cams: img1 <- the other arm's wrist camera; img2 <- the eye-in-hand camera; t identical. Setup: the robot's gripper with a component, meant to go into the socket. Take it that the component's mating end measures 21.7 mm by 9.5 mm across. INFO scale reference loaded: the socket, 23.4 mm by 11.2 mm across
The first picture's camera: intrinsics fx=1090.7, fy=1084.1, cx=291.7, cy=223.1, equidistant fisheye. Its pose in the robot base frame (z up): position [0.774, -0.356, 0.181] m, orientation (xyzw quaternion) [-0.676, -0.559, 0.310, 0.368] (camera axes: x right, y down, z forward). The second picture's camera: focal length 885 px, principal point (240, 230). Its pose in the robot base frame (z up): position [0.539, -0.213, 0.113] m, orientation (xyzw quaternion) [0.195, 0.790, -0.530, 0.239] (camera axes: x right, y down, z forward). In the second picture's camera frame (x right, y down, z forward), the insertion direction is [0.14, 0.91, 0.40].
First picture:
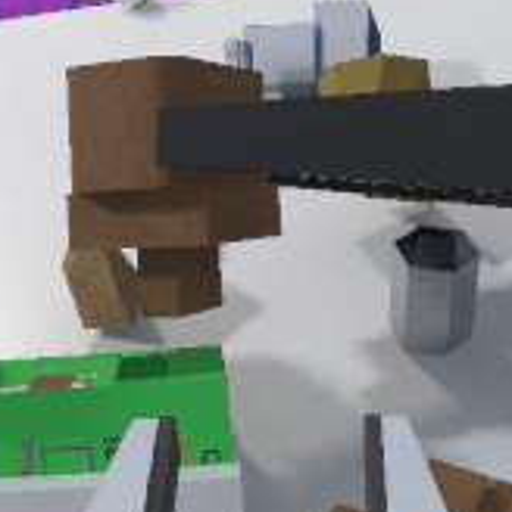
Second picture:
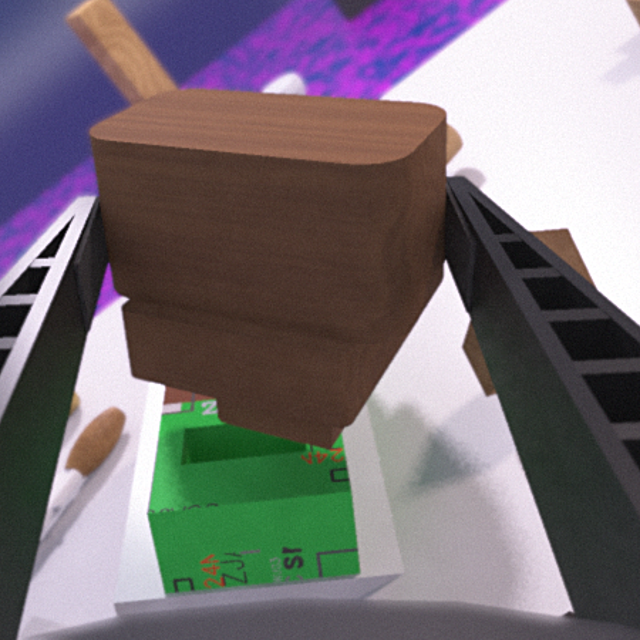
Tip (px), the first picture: (183, 312)
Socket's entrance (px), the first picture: (143, 366)
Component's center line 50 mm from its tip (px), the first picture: (170, 91)
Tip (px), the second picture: (285, 420)
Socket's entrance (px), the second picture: (243, 439)
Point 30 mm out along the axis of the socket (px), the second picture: (220, 300)
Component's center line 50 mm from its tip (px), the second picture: (266, 150)
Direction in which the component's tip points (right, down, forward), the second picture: [0.08, 0.91, 0.41]
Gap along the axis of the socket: 10 mm
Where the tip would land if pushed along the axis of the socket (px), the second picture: (291, 467)
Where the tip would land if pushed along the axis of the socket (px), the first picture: (186, 355)

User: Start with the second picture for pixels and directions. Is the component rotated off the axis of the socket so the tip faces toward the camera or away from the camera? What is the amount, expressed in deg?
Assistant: Away, 1 degree

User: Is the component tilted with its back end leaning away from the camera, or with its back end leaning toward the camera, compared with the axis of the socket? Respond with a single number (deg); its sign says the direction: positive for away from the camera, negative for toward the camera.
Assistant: -1

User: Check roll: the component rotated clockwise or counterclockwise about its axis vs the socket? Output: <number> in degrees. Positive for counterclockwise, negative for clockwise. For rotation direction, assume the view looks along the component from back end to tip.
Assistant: -28

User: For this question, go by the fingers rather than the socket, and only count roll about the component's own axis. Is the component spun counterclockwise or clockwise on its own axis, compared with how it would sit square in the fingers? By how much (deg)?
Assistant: Clockwise, 27 degrees

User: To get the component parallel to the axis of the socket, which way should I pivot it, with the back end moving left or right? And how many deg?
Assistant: Left, 3 degrees

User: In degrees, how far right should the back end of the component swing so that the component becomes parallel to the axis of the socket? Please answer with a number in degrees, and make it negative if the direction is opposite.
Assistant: -3

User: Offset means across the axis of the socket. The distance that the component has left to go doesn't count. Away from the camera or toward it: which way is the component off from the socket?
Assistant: toward
